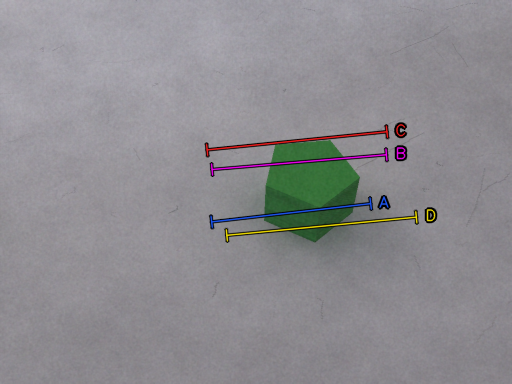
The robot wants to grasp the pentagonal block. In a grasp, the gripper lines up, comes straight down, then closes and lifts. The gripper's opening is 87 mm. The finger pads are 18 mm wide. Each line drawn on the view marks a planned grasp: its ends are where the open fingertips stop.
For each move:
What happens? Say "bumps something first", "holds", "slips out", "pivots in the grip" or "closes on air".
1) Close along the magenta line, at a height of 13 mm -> holds
